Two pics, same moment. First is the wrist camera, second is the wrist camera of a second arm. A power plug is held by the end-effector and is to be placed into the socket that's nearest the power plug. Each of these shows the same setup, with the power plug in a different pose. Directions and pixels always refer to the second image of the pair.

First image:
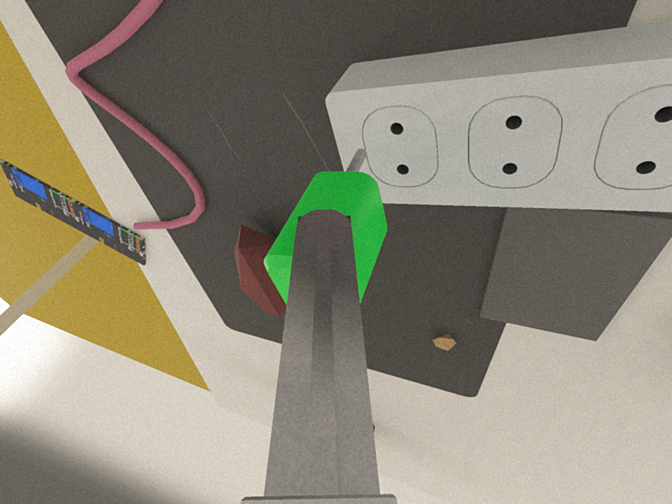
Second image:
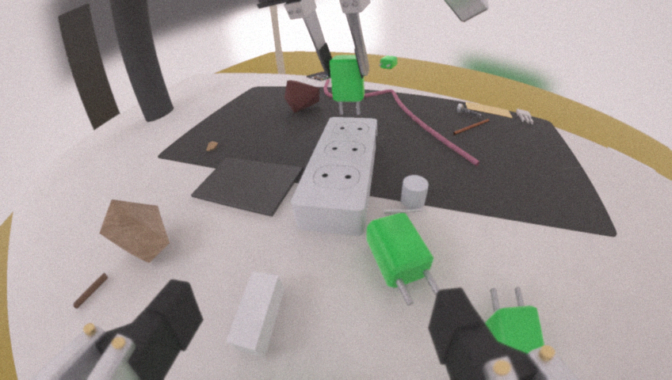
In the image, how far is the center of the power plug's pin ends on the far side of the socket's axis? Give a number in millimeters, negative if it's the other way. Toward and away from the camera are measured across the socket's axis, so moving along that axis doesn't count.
11.5
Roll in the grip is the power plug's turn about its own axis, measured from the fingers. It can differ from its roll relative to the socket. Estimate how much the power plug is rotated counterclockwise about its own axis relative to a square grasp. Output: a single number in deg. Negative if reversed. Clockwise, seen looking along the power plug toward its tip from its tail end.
15
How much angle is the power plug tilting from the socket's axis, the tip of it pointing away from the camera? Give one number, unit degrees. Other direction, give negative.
0
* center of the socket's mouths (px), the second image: [351, 128]

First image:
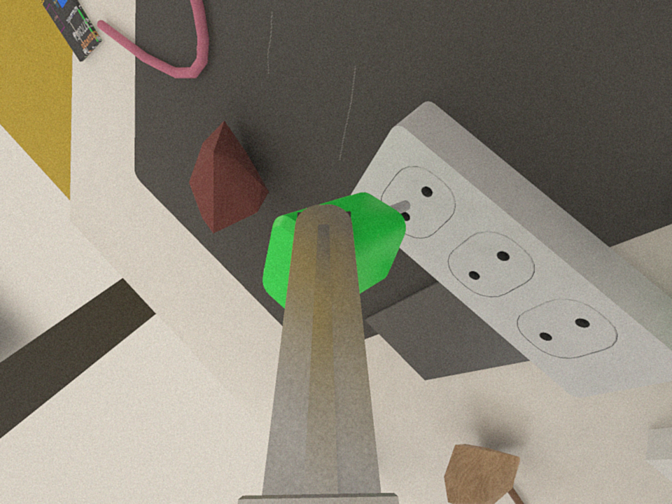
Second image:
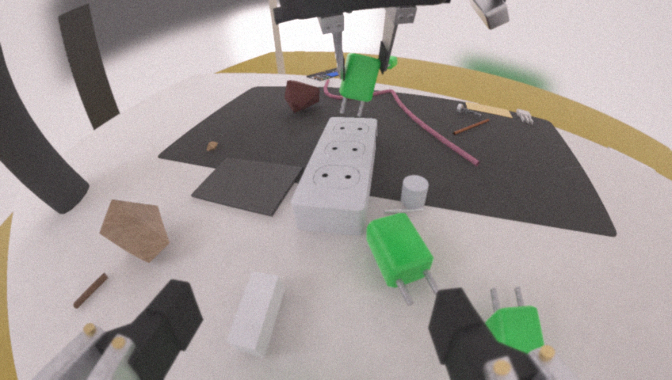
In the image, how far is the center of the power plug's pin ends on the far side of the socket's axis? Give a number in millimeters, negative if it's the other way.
0.0
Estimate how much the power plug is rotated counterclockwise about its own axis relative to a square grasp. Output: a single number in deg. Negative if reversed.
1
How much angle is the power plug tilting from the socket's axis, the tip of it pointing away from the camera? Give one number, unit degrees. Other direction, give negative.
-12
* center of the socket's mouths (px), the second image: [351, 128]

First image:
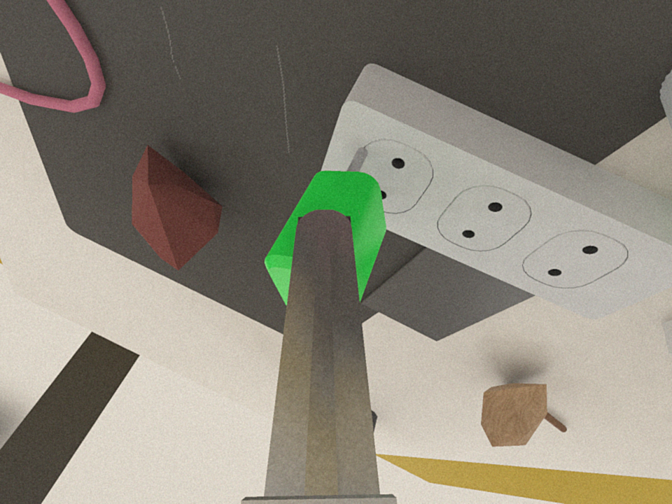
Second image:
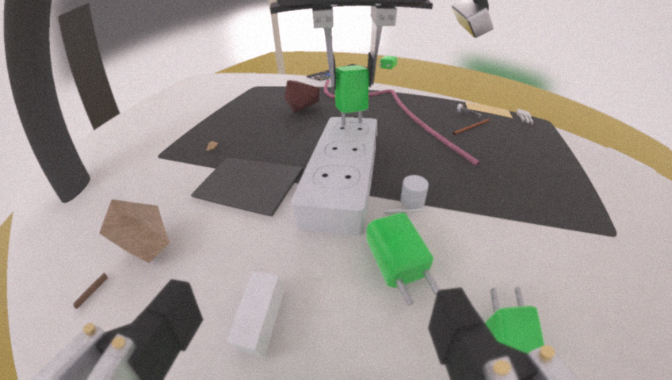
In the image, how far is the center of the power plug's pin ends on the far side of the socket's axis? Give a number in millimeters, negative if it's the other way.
9.7
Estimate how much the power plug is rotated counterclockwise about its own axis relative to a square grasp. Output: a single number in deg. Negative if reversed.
13
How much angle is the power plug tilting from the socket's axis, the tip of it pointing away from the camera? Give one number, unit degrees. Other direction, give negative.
-2
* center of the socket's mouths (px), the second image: [351, 128]

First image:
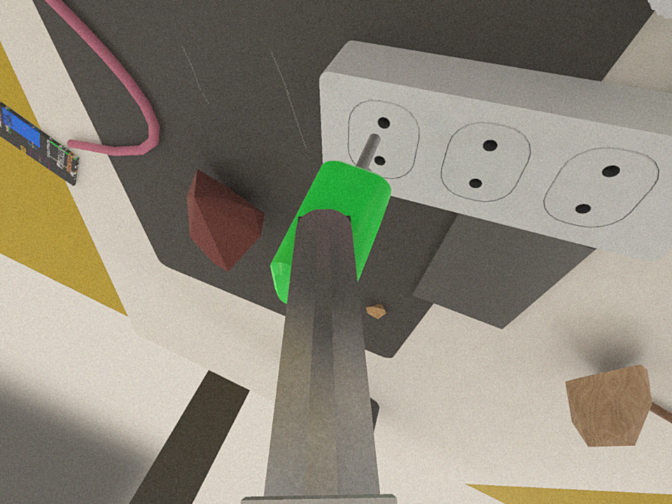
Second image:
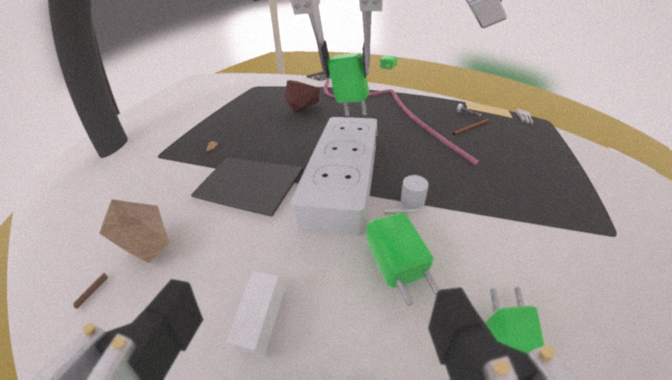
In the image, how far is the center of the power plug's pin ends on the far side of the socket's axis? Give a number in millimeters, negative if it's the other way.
-1.0
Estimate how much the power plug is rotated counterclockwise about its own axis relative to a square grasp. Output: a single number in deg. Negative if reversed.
-8
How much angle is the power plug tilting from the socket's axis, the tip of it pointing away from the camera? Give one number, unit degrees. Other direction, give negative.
-2
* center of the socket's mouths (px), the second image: [351, 128]

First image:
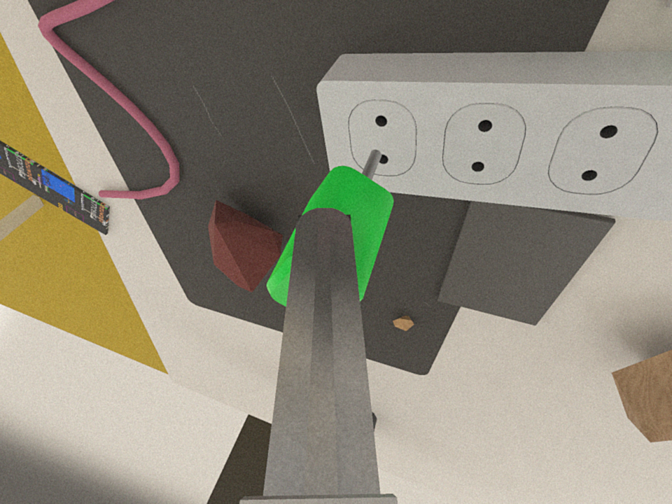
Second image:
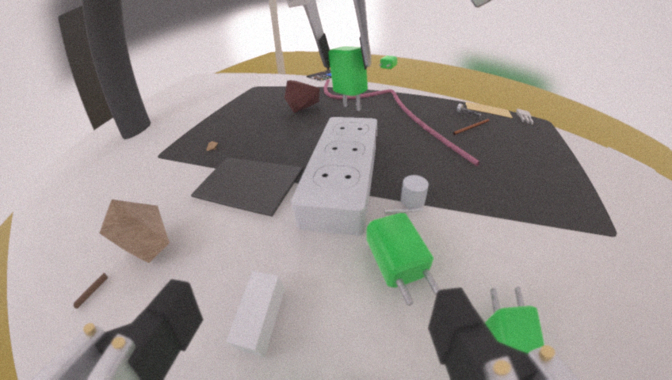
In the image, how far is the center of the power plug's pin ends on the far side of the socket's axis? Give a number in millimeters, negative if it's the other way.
1.4
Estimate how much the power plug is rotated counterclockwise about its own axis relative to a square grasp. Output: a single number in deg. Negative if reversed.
-28
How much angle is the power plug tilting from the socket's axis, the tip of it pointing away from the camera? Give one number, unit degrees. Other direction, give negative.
-1
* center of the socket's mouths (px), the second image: [351, 128]

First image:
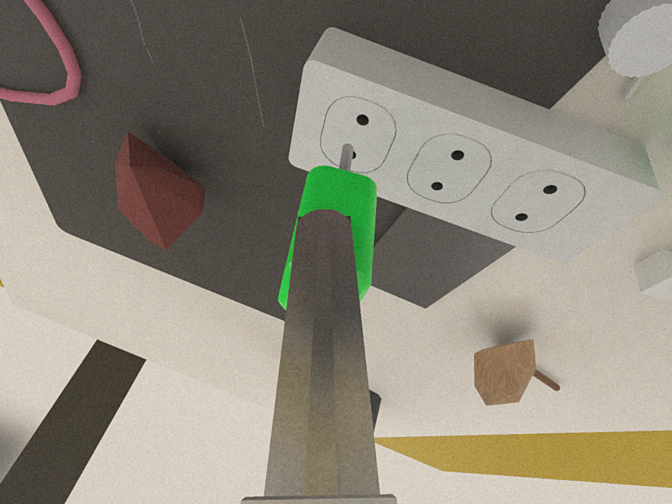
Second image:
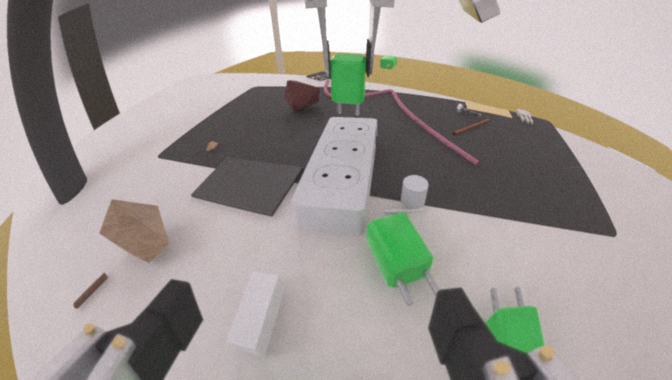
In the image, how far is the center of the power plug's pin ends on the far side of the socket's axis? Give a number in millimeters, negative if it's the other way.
2.2
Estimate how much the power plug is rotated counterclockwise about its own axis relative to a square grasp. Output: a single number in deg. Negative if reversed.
-14
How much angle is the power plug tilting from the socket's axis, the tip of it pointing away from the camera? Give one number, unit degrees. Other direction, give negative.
8
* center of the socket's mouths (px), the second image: [351, 128]
